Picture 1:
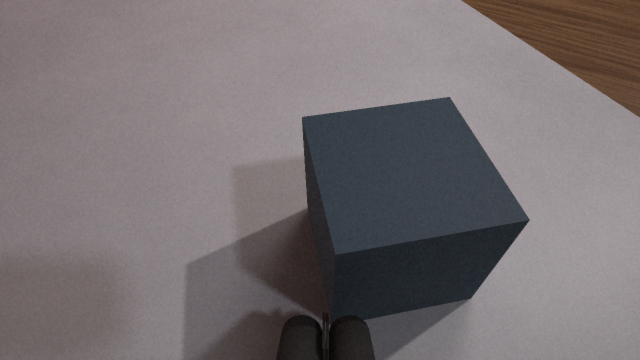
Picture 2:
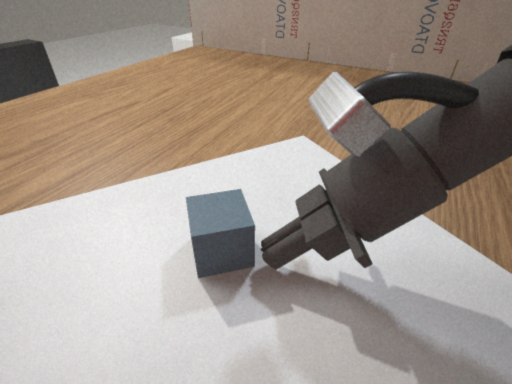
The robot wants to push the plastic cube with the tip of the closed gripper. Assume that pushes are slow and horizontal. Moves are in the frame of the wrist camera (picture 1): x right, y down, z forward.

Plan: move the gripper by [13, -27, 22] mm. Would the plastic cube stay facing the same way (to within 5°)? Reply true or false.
false

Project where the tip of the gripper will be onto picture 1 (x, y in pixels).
[365, 231]

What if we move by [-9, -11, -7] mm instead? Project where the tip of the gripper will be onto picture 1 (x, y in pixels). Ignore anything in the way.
[287, 314]

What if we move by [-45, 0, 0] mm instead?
[157, 345]

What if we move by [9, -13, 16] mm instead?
[354, 280]

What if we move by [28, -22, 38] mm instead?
[401, 239]
